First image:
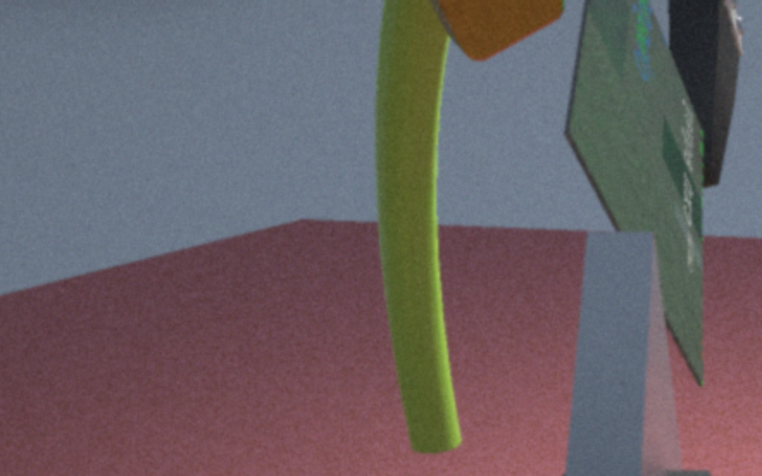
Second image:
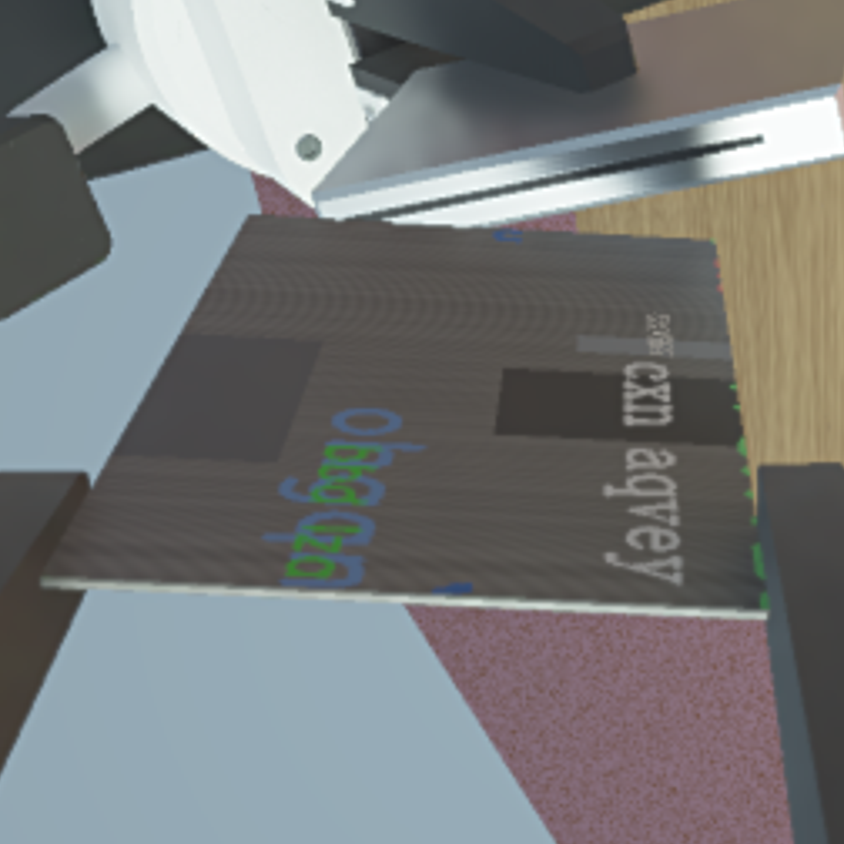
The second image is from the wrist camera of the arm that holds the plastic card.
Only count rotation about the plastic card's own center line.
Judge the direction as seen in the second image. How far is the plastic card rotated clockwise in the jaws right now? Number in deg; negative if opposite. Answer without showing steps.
4

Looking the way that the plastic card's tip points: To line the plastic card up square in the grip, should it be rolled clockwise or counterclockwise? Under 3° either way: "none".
counterclockwise
